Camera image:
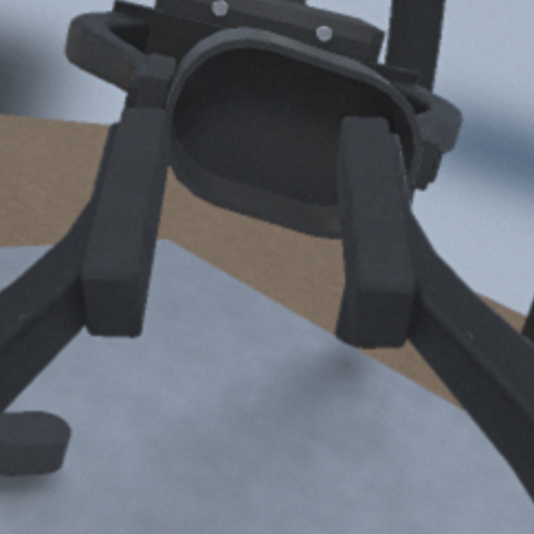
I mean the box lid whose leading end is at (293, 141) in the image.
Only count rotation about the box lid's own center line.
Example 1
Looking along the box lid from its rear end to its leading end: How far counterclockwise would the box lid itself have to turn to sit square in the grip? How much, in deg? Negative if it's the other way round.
-5
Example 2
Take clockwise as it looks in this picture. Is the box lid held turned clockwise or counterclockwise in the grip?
clockwise
